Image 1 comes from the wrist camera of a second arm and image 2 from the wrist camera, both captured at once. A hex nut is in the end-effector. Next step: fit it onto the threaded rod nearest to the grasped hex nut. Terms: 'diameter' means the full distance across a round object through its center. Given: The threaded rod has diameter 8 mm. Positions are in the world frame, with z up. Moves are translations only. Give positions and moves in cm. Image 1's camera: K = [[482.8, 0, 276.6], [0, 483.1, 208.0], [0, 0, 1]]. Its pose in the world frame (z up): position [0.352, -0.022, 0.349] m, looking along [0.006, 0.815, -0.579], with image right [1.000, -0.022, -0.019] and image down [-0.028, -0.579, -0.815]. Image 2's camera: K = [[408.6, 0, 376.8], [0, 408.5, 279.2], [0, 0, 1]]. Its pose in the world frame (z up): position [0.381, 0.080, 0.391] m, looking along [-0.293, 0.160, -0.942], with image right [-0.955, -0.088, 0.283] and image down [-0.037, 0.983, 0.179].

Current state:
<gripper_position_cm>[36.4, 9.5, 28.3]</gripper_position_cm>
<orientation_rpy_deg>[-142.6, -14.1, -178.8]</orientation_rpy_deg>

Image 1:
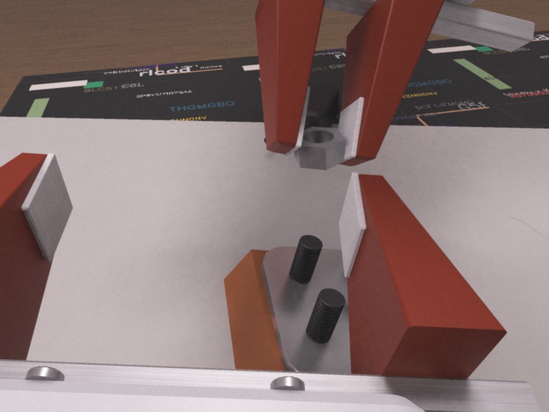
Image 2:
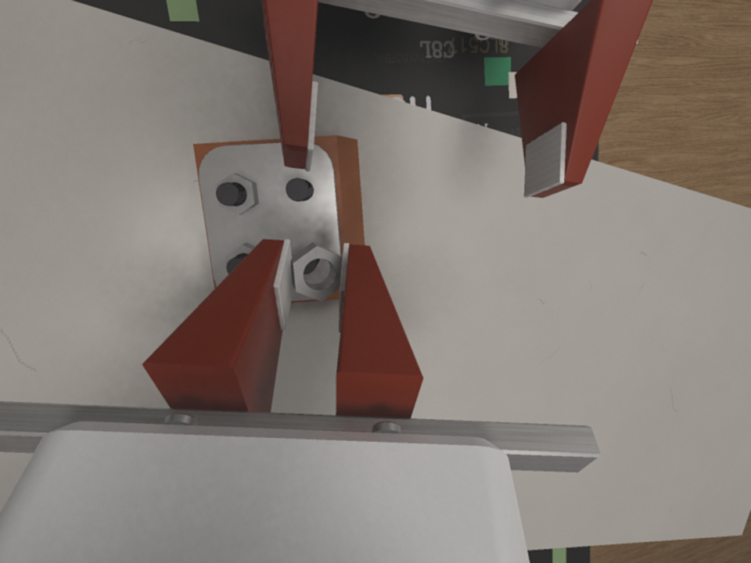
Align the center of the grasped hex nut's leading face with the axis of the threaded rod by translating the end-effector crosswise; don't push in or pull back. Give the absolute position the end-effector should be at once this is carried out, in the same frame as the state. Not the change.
[37.1, 9.9, 28.1]
